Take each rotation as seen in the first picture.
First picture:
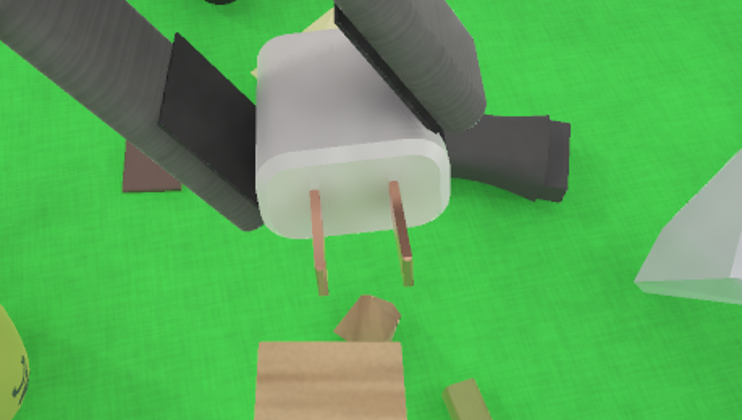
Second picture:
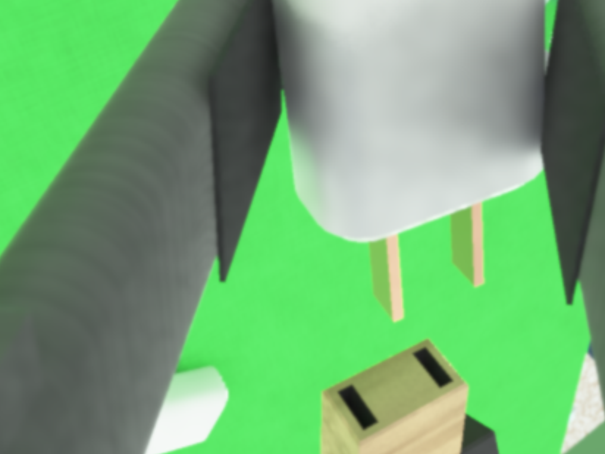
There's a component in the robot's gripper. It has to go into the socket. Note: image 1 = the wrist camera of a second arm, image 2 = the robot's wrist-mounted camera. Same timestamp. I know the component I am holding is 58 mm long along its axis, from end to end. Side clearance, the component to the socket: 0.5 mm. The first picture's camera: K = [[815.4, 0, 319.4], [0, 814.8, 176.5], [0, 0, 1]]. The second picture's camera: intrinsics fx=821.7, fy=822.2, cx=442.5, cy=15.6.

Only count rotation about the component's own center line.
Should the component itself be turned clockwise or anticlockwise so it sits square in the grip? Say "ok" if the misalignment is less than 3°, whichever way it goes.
anticlockwise

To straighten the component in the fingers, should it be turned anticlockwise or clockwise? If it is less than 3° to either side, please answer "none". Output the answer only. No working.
anticlockwise
